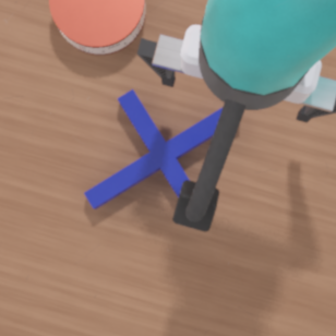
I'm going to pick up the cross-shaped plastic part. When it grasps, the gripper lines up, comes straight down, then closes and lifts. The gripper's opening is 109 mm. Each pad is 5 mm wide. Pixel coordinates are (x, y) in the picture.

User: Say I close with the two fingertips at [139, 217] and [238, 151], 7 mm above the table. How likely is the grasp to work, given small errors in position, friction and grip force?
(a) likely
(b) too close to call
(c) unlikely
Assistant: a
